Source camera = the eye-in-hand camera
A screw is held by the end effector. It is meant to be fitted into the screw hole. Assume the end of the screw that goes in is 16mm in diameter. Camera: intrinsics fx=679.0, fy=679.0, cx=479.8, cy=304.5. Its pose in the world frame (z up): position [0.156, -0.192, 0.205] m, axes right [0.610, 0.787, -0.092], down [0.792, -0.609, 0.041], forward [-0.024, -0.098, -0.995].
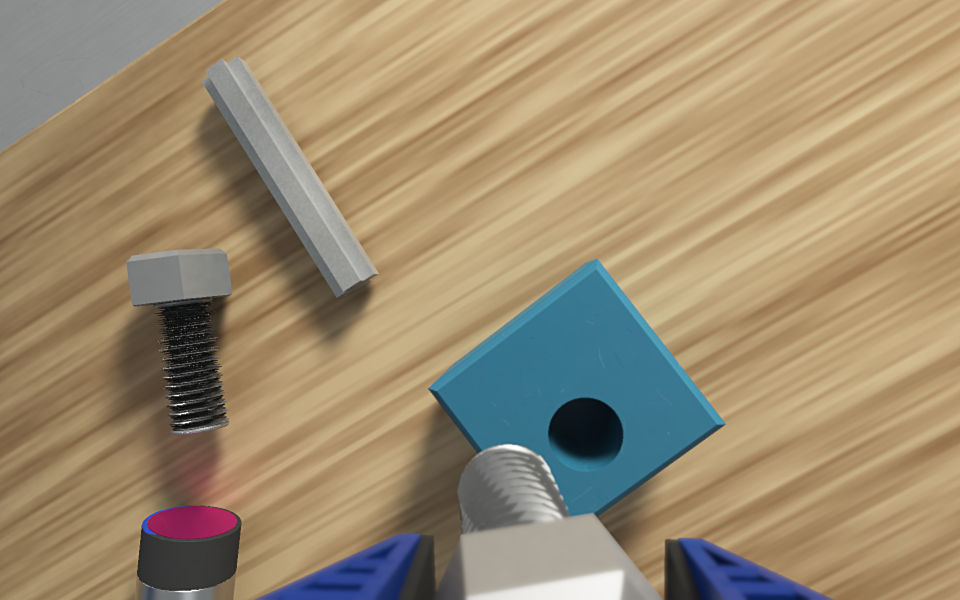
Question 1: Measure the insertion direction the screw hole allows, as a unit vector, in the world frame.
[0.00, 0.00, -1.00]

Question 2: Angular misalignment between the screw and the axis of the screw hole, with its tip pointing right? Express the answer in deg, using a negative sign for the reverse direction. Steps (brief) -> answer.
Tip at (505, 488)
30 mm back along its center line: (532, 594)
If it were straight, that would be at (491, 566)
The difference has a component of 40.8 px right
At about 8.38 px/mm, that's 40.8 / 8.38 = 4.9 mm
Its rear end leans asin(4.9 / 30) = 9° that way, so its tip points left
So: -9

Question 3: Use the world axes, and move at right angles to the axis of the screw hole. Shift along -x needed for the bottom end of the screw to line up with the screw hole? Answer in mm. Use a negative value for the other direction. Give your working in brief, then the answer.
Move right ≈ 15.4 mm, along [0.61, 0.79, 0.00]
Move toward the bottom of the picture ≈ 0.2 mm, along [0.79, -0.61, 0.00]
x: 15.4 × 0.61 + 0.2 × 0.79 = 9.6 mm
So: -9.6

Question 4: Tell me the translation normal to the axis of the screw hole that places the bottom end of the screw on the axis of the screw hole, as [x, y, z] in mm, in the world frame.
[9.6, 12.0, 0.0]

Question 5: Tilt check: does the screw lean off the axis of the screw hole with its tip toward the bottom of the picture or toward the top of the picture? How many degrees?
7° up

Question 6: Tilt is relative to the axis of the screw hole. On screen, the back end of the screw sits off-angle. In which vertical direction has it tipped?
Down
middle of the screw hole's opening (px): (585, 434)
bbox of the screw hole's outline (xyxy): [548, 397, 623, 471]
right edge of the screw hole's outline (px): (623, 435)
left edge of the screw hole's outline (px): (548, 433)
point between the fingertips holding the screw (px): (548, 580)
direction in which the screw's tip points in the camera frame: [-0.07, -0.16, 0.98]
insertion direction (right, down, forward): [0.09, -0.04, 0.99]

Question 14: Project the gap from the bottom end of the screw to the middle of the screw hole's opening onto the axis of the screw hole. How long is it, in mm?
Can't tell exactly from nearly end-on: roughly 37 to 54 mm. A look from the side would settle it.
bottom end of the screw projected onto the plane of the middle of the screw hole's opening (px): (515, 432)
